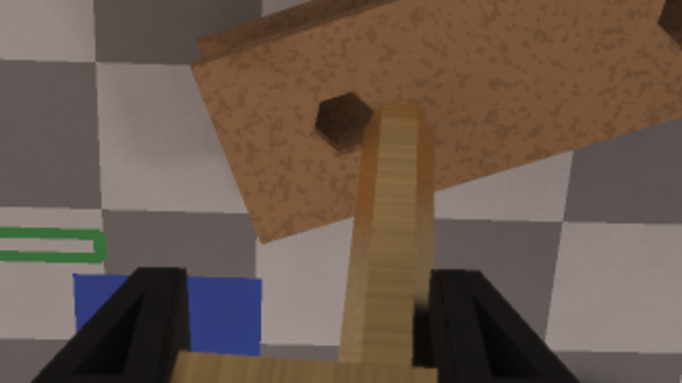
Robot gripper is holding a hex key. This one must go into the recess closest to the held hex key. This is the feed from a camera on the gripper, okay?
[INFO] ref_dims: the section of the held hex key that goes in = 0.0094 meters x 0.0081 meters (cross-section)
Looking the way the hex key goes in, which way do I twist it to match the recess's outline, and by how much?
Counterclockwise, 19°
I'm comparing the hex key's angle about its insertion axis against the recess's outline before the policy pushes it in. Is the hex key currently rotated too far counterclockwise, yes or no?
No.
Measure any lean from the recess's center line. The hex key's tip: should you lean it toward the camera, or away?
away
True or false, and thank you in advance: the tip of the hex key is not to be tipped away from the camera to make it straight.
False
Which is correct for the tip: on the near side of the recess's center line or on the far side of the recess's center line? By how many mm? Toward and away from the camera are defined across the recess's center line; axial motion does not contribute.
Near side, 2.8 mm
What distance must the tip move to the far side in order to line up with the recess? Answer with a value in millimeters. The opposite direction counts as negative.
+2.8
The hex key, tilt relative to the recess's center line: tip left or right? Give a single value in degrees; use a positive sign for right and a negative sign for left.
+8
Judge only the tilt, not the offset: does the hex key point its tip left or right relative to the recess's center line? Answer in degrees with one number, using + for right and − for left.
+8
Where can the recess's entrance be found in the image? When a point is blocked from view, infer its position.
(344, 123)
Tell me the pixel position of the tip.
(399, 128)
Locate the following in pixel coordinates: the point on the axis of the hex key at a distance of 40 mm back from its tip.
(388, 315)
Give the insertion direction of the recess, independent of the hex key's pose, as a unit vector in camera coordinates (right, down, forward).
[-0.02, -0.39, 0.92]
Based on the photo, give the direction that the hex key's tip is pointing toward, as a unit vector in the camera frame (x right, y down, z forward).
[0.09, -0.49, 0.87]
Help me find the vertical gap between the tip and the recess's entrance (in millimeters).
12.1 mm
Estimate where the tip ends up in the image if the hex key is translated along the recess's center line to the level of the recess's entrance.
(391, 96)
